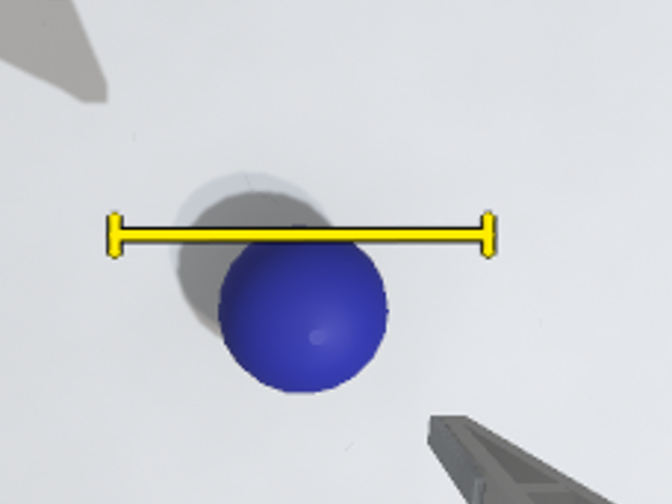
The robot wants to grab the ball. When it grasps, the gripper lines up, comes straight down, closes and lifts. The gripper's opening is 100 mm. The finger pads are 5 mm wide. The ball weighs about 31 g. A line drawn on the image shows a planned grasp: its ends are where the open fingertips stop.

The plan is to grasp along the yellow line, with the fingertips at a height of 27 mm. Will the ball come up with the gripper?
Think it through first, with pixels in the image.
Open fingertips: [114, 235] and [488, 234]
Way in: clear.
The fingers overlap it by 8 mm from their tips.
They only catch its edge, so the first finger pushes it aside.
Answer: No.
